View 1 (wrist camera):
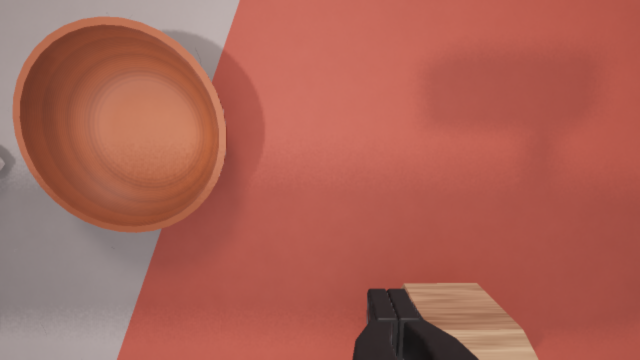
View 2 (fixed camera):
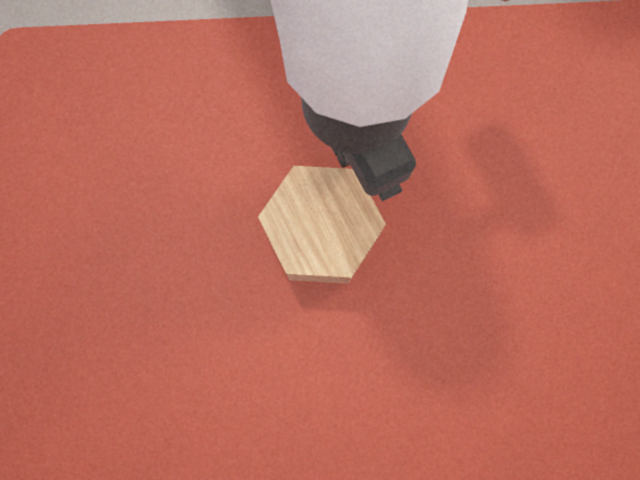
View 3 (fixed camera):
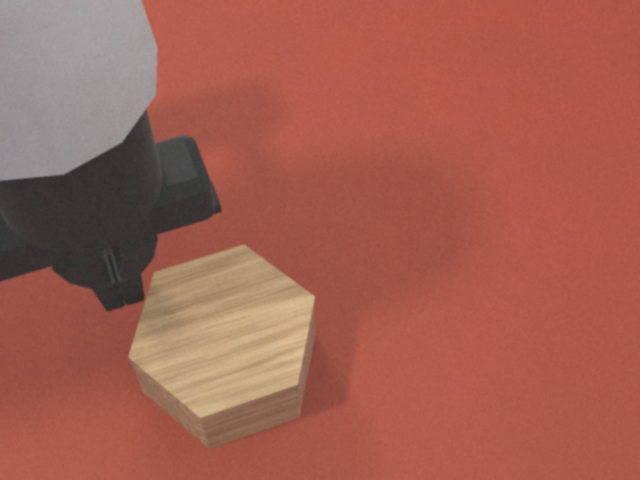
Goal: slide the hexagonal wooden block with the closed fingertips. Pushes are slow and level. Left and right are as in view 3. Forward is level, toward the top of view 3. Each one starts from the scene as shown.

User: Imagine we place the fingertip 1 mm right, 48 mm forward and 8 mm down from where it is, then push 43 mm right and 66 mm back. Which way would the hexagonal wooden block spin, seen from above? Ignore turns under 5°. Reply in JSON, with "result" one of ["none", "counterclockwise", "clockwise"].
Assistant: {"result": "none"}

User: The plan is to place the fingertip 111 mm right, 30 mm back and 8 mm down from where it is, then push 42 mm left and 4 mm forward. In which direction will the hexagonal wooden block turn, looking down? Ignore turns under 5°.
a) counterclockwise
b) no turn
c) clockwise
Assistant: b

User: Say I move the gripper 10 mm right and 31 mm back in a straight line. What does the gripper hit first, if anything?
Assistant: The hexagonal wooden block

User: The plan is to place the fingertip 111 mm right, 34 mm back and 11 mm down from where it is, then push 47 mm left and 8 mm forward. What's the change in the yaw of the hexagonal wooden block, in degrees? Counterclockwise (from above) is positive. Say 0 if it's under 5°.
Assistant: 0

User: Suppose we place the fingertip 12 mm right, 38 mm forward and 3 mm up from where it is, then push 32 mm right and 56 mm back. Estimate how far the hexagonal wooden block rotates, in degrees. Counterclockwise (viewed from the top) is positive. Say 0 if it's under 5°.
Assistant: 0

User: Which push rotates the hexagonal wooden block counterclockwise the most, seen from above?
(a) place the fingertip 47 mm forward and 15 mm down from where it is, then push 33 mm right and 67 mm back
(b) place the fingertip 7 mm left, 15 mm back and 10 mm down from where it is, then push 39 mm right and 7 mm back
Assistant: (a)

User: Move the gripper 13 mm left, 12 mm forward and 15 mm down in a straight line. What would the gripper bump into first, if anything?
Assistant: Nothing

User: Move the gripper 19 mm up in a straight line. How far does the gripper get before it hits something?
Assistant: All the way
